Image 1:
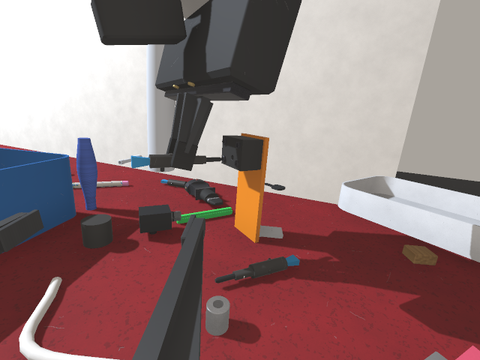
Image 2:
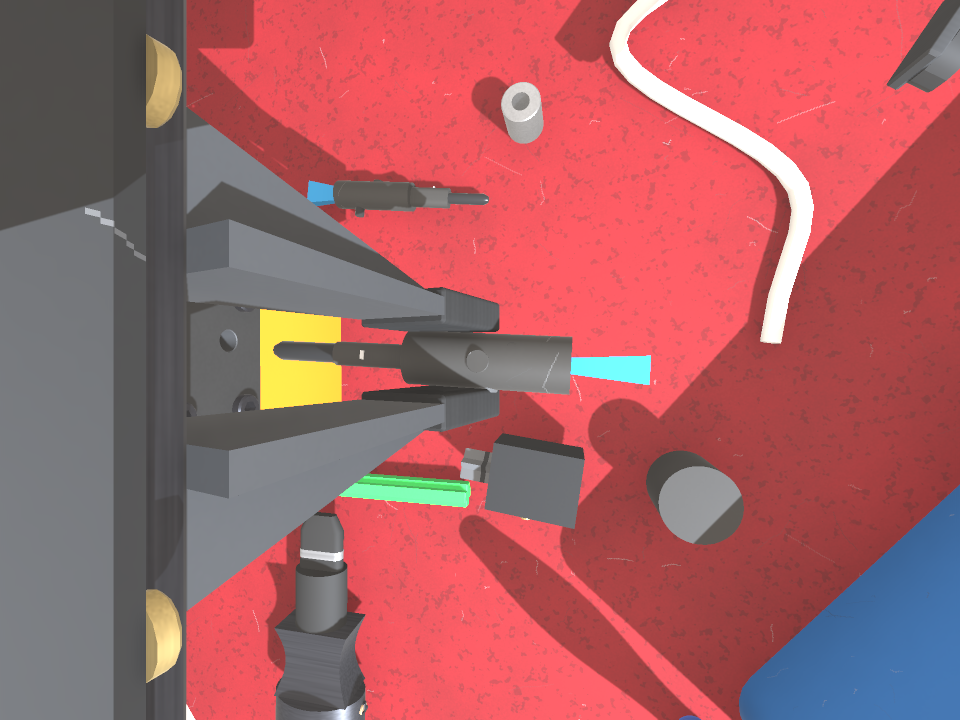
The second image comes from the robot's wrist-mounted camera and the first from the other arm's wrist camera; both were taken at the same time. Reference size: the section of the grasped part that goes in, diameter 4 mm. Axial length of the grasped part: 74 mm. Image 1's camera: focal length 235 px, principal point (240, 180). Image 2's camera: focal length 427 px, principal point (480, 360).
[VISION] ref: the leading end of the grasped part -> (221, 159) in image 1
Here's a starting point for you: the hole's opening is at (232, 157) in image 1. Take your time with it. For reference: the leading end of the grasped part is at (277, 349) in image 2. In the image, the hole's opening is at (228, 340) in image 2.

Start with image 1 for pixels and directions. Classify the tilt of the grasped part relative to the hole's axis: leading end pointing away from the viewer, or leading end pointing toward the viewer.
Toward
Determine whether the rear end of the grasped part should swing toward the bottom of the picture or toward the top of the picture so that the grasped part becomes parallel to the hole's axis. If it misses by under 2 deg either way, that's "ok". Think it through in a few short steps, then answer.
Leading end at (221, 159)
50 mm back along its center line: (164, 161)
If it were straight, that would be at (165, 161)
The difference has a component of 0.7 px toward the top of the picture
At about 1.27 px/mm, that's 0.7 / 1.27 = 0.6 mm
Its rear end leans asin(0.6 / 50) = 1° that way, so its leading end points toward the bottom of the picture
=> ok
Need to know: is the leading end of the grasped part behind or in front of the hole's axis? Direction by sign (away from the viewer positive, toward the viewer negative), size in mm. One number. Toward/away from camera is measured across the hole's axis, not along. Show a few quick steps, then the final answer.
Image 1: leading end at (221, 159), hole at (232, 157)
Image 2: leading end at (277, 349), hole at (228, 340)
Let g be the gap along the axis, d the offset away from image 1's camera, and s the offset downward in image 1
s ≈ 1.1 mm
In image 1 it looks 10.1 mm out along the axis: 0.86 g + 0.51 d = 10.1
In image 2 it looks 2.0 mm across the axis (down is positive): 0.99 d - 0.16 s = 2.0
Solving: g = 10.4 mm, d = 2.2 mm
=> 2.2
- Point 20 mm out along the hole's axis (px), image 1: (212, 158)
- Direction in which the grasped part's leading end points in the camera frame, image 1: [0.87, -0.07, 0.49]
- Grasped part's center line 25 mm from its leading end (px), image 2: (387, 355)
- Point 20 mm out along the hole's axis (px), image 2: (313, 339)
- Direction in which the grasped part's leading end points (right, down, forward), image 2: [-0.98, -0.05, 0.21]
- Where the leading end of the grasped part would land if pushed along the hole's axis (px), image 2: (234, 350)
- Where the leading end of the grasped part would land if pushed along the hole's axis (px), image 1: (231, 158)
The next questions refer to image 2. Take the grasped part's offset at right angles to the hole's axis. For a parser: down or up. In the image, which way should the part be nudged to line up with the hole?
up
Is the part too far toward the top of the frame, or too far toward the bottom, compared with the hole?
Too far toward the bottom
